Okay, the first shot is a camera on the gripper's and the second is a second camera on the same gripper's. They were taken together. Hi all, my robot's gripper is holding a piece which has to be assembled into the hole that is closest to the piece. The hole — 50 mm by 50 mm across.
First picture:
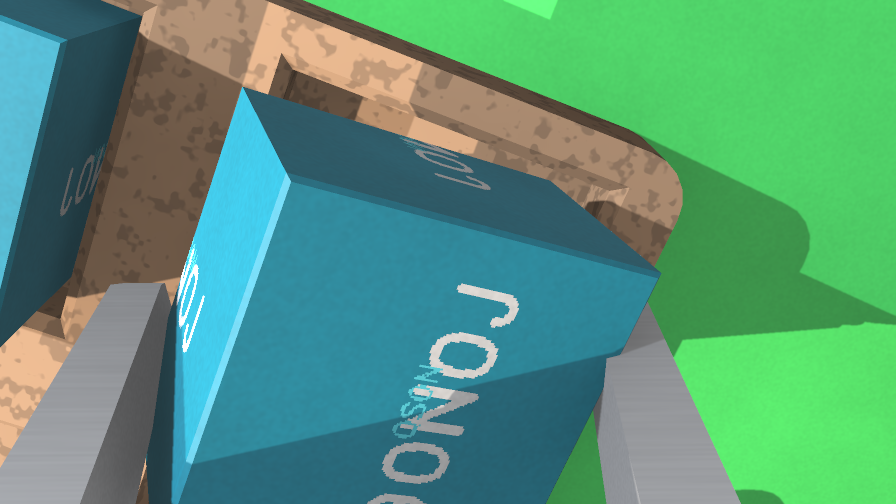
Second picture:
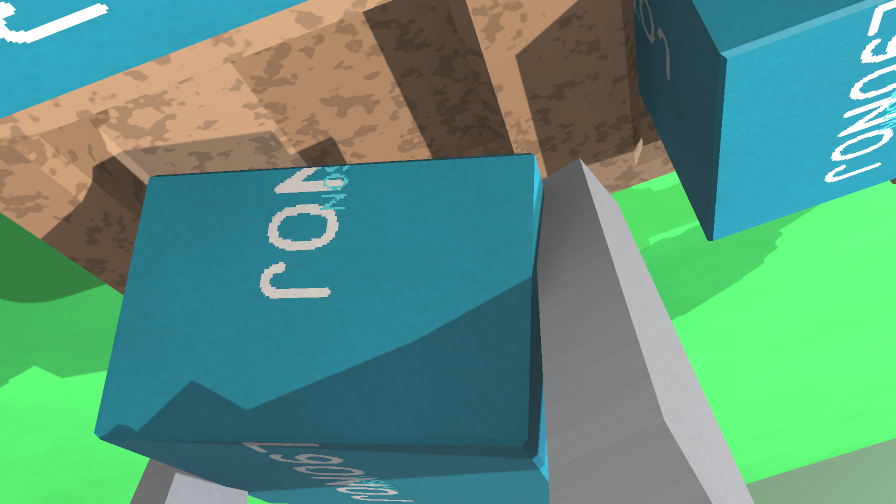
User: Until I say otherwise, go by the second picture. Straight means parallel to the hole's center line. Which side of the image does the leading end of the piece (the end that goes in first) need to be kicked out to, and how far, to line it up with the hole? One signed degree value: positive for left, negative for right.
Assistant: 18°
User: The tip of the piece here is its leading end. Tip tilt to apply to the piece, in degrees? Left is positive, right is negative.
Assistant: +18°
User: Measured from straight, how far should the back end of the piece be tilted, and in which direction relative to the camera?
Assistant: 5°, toward the camera
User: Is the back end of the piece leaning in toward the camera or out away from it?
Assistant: away
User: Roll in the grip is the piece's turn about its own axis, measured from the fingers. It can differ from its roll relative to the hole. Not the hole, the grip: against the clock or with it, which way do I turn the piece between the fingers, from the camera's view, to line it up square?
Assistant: against
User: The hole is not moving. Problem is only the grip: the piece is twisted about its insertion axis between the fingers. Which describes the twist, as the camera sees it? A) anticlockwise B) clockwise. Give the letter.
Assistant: B
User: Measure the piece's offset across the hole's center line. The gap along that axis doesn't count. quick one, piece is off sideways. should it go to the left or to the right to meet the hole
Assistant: to the left
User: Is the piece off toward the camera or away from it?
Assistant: away
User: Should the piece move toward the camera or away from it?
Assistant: toward
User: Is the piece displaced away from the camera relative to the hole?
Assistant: Yes
